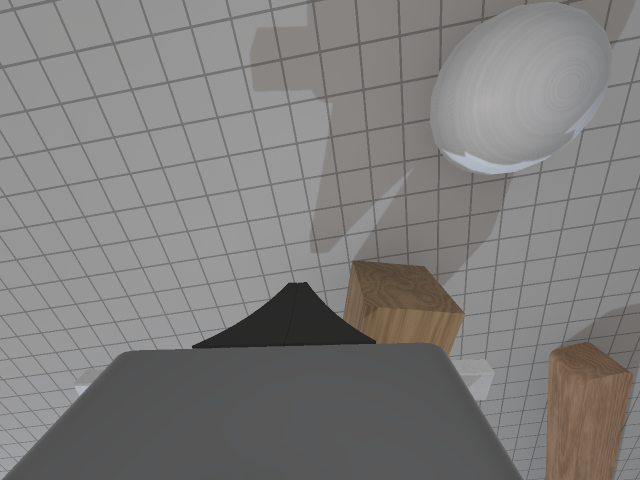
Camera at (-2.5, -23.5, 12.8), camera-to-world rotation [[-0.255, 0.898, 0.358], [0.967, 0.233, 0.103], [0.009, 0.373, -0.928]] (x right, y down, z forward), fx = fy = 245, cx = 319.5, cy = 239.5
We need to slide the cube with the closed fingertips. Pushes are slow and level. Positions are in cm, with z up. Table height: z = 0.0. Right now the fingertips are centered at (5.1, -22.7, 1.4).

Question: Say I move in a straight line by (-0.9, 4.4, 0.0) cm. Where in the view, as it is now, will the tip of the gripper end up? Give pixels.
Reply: (380, 293)

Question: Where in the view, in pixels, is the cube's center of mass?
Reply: (391, 317)

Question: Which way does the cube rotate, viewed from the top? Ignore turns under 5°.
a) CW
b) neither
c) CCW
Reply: a

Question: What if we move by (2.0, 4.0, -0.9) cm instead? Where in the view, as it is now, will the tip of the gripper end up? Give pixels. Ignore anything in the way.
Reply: (355, 322)
